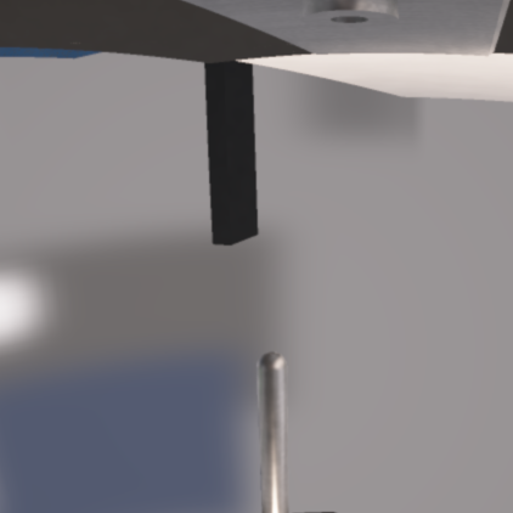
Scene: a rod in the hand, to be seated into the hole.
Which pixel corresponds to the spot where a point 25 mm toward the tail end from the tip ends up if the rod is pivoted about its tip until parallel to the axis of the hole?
[275, 502]
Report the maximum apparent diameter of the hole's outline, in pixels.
38 px
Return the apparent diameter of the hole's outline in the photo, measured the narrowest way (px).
7 px
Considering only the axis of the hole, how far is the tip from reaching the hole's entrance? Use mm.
42.2 mm
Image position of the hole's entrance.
[349, 19]
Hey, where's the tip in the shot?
[271, 353]
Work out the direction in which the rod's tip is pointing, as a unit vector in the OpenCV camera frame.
[-0.03, -0.93, -0.38]
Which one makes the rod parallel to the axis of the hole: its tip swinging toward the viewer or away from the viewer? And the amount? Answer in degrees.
0°
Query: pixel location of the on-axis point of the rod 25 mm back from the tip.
[275, 502]
